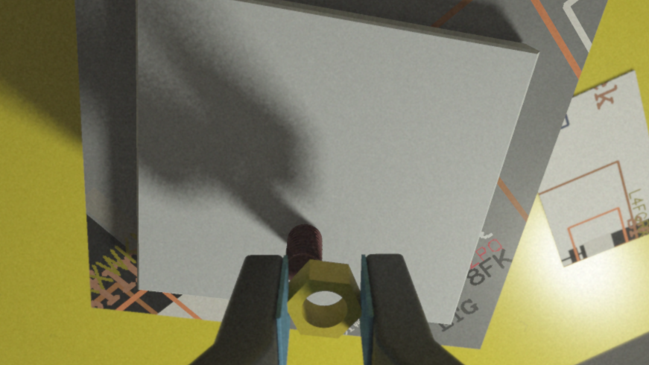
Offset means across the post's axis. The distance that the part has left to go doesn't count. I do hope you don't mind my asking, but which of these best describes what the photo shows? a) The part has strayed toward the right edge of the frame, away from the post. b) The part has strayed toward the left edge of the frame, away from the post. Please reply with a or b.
a
